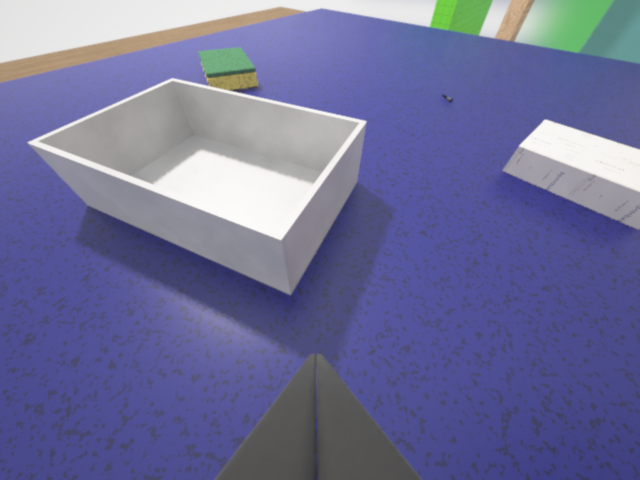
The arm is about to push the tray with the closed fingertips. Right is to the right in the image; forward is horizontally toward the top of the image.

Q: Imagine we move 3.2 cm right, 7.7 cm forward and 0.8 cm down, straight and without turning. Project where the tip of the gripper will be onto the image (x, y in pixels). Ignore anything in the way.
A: (362, 247)

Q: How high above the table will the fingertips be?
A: 1.3 cm

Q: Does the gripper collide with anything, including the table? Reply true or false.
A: false
